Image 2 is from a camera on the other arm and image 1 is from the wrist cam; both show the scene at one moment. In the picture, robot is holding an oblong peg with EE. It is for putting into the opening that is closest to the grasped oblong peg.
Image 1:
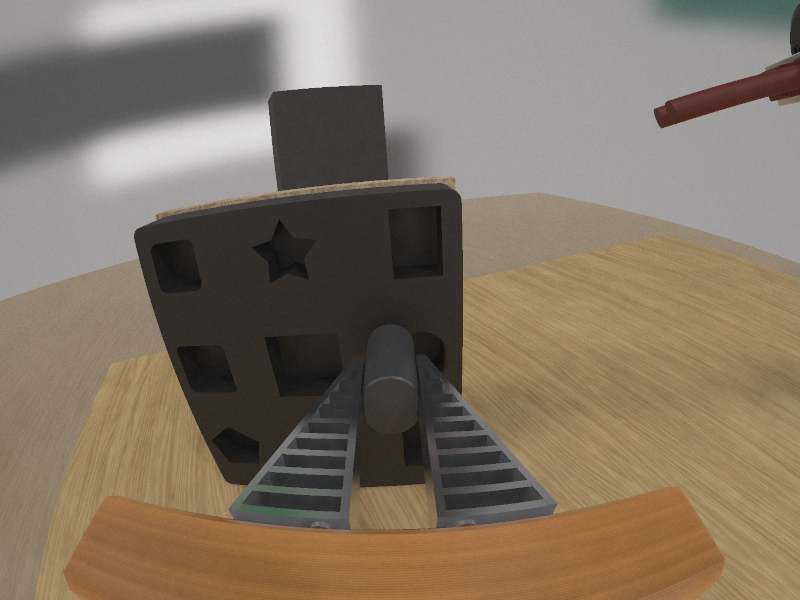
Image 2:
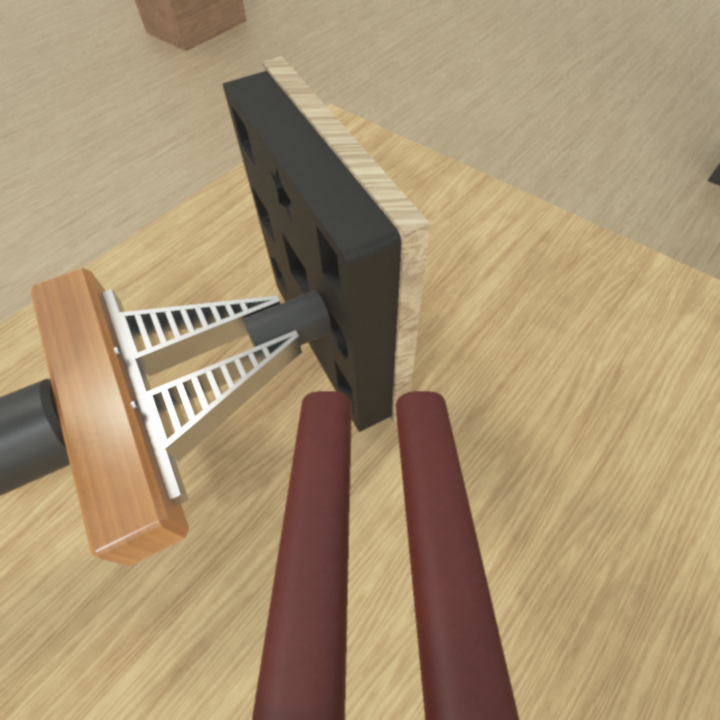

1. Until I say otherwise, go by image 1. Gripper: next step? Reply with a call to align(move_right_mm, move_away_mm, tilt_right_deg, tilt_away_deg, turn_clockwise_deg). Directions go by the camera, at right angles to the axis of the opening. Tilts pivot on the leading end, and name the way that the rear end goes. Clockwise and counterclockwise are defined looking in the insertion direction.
align(15.2, 7.9, 0, 0, -4)
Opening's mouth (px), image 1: x=422, y=359
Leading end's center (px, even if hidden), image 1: x=390, y=350
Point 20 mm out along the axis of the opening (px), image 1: x=426, y=383
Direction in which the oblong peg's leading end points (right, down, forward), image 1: [-0.02, -0.39, 0.92]
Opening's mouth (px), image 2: x=338, y=337
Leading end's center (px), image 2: x=323, y=311
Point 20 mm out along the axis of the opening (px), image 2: x=306, y=351
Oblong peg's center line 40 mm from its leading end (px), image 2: x=258, y=338
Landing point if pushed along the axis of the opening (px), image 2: x=325, y=310
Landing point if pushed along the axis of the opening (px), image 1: x=390, y=349
